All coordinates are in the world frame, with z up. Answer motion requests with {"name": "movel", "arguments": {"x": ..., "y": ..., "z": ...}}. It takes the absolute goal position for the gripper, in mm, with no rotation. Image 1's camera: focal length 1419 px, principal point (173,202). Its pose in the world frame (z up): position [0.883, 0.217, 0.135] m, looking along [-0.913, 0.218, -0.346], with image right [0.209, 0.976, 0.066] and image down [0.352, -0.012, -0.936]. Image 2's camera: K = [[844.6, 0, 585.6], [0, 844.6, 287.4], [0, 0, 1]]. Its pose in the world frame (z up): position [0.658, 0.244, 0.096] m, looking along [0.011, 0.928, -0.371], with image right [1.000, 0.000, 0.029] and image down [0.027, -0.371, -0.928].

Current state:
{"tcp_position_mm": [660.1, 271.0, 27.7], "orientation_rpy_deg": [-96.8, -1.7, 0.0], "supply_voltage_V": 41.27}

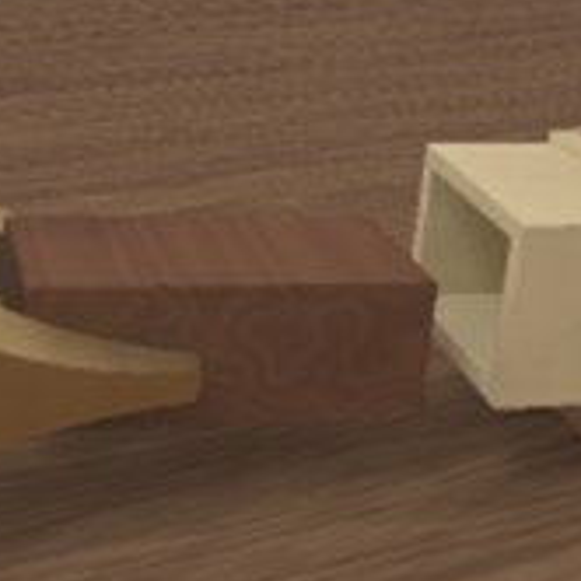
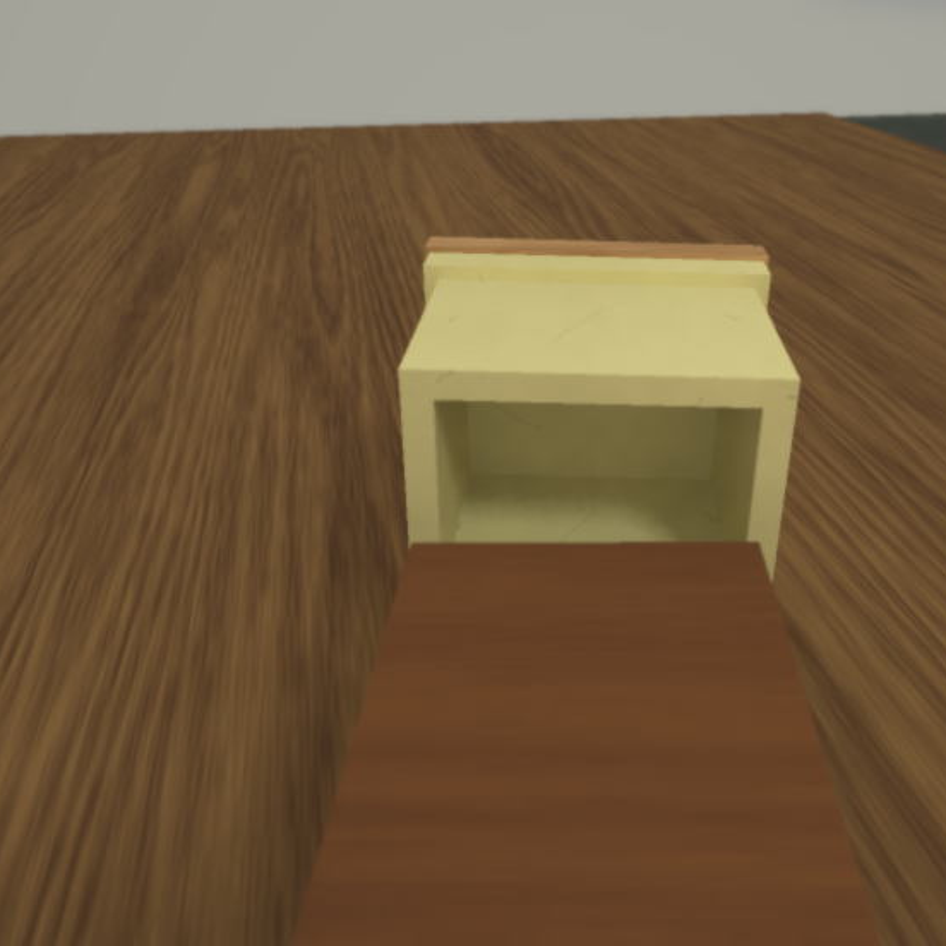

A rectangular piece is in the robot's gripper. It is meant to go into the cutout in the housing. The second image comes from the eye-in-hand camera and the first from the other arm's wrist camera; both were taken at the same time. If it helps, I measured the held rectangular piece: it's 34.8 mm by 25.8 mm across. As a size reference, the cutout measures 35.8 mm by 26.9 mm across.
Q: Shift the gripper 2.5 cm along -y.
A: {"name": "movel", "arguments": {"x": 660.1, "y": 246.0, "z": 27.7}}
